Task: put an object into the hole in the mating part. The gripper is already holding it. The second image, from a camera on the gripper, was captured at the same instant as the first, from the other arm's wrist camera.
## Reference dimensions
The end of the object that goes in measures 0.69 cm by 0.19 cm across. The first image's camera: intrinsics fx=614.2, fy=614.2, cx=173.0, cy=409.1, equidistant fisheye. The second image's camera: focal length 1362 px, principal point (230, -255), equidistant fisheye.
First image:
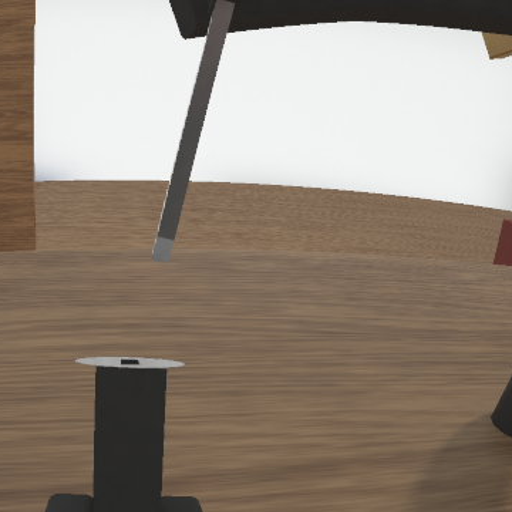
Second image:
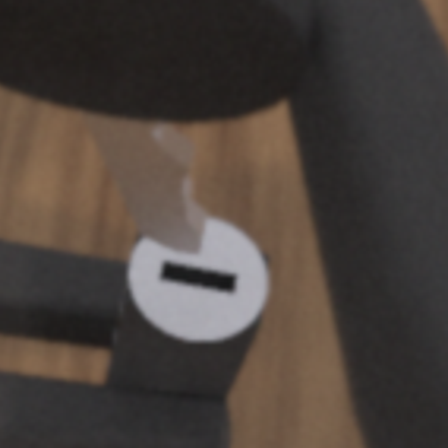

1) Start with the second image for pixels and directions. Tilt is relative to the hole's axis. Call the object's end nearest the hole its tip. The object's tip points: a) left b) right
b
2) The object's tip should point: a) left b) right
a
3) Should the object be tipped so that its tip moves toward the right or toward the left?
Its tip should move toward the left.
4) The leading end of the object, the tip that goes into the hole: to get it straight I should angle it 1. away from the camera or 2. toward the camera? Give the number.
2
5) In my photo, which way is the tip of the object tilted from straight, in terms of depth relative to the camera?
Away from the camera
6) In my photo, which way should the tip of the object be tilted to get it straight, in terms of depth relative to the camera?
Toward the camera
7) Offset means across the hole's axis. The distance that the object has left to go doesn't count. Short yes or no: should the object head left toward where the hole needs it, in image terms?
No
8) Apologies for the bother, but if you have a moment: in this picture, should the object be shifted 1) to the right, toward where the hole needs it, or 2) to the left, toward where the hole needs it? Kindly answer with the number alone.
1
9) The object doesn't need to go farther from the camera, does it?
Yes, it does.
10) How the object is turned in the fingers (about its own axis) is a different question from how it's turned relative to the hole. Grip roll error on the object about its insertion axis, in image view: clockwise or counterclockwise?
clockwise
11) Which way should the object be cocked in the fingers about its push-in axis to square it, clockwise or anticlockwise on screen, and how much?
anticlockwise, 12°
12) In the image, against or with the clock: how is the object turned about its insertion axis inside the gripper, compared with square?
with the clock
